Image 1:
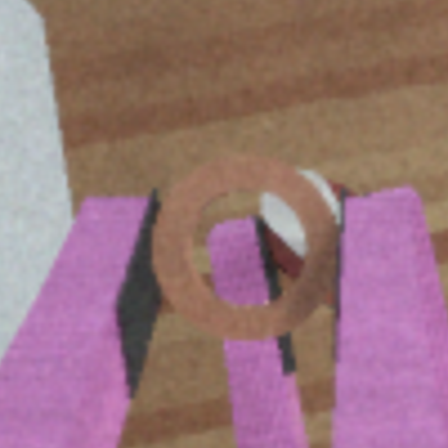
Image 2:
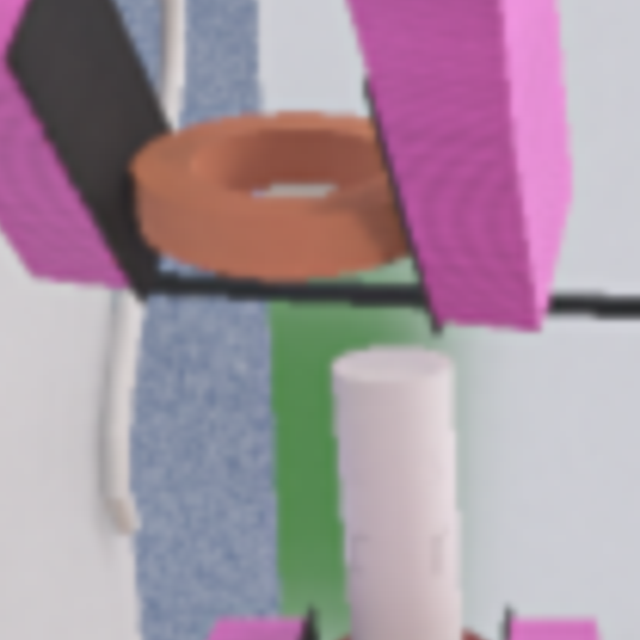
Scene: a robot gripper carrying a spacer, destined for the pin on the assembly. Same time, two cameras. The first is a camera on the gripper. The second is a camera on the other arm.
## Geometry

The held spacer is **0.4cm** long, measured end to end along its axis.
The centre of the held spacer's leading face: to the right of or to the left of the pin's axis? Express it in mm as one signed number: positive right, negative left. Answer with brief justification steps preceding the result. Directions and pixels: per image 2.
Leading end at x=297, y=221, pin at x=391, y=363
Gap along the axis ≈ 11.4 mm
Pushed straight on, it lands at x=310, y=387
Its miss has a component of 82.5 px left
Scale that way ≈ 14.24 px/mm
Offset = 82.5 / 14.24 = 5.8 mm
Final answer: -5.8

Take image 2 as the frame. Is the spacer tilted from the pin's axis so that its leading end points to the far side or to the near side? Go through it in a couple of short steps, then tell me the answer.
If it were straight, the spacer would be seen about 78° from end-on
It's seen about 69° from end-on
Its back end leans 78 - 69 = 9° to the near side, so its leading end points to the far side
Final answer: Far side

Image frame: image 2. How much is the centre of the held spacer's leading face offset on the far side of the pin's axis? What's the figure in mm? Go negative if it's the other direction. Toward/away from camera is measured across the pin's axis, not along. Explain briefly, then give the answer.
Leading end at x=297, y=221, pin at x=391, y=363
Gap along the axis ≈ 11.4 mm
Pushed straight on, it lands at x=310, y=387
Its miss has a component of 20.6 px to the near side
Scale that way ≈ 4.14 px/mm
Offset = 20.6 / 4.14 = 5.0 mm
Final answer: -5.0
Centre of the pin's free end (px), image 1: x=297, y=204
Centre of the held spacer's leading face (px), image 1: x=250, y=247
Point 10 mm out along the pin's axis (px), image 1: x=286, y=190
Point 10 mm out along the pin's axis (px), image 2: x=383, y=223
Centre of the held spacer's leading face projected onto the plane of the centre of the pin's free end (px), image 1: x=265, y=259
